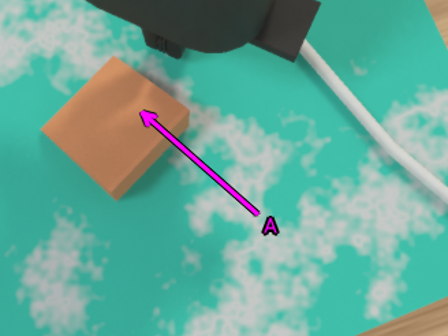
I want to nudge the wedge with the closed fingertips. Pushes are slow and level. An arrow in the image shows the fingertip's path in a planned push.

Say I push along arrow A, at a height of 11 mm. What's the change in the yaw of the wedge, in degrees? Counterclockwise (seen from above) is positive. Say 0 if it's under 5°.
27
